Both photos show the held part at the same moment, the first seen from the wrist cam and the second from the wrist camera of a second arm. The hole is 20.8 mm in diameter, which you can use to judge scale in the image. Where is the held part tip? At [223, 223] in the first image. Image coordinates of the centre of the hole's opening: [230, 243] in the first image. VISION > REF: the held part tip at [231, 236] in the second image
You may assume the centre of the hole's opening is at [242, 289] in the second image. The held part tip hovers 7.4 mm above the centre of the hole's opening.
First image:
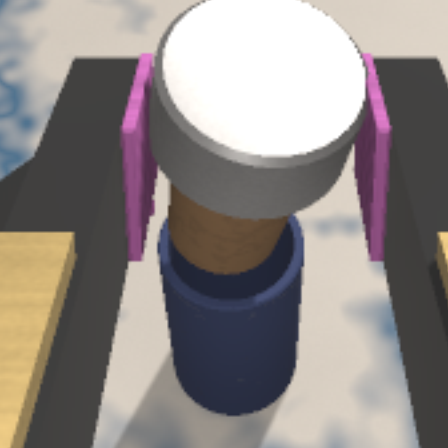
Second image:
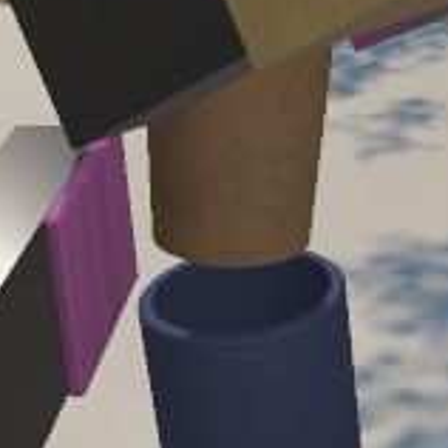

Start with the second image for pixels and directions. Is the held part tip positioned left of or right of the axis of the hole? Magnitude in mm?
0.4 mm left
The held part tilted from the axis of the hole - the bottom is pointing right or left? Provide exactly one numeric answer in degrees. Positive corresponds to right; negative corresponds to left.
-8.8
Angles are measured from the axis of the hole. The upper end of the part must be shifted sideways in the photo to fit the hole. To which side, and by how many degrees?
Left, 8.8°
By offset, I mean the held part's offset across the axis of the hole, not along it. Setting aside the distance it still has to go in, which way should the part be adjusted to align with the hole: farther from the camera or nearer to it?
Farther
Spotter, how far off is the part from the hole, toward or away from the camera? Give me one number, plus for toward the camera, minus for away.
+1.2 mm
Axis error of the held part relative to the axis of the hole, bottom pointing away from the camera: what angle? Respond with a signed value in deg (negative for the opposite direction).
-3.0
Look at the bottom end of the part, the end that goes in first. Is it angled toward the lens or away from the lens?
toward
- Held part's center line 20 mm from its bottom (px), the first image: [242, 155]
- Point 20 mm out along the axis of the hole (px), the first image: [228, 173]
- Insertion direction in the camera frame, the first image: [0.00, 0.61, 0.79]
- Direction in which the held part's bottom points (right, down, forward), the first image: [-0.16, 0.56, 0.81]
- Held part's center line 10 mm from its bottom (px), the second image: [234, 152]
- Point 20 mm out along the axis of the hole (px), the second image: [221, 128]
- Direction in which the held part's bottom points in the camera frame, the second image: [-0.09, 0.94, 0.33]
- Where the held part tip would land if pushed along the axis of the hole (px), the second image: [239, 294]
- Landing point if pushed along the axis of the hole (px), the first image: [224, 247]
